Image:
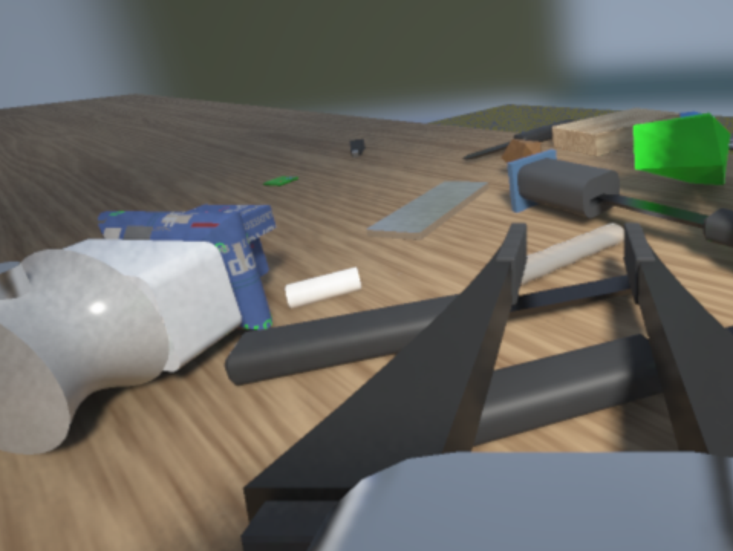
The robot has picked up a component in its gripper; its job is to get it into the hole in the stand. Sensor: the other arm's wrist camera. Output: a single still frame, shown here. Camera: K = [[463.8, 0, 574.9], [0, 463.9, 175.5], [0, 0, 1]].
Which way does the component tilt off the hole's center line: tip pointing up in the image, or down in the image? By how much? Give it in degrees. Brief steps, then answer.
Tip at [599, 196]
50 mm back along its center line: [682, 216]
If it were straight, that would be at [682, 216]
The difference has a component of 0.1 px up in the image
At about 2.17 px/mm, that's 0.1 / 2.17 = 0.0 mm
Its rear end leans asin(0.0 / 50) = 0° that way
=> 0 degrees
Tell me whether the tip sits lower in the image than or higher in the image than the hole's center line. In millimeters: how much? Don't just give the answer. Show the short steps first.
Tip at [599, 196], hole at [597, 200]
Gap along the axis ≈ 0.2 mm
Pushed straight in, it lands at [598, 196]
Its miss has a component of 4.3 px up in the image
Scale that way ≈ 1.88 px/mm
Offset = 4.3 / 1.88 = 2.3 mm
=> 2.3 mm higher
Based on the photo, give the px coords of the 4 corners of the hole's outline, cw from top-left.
[589, 199], [605, 192], [605, 200], [590, 207]
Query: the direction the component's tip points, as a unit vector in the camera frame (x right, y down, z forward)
[-0.74, -0.16, 0.66]
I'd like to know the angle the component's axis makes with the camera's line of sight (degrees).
52
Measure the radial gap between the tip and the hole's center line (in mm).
2.3
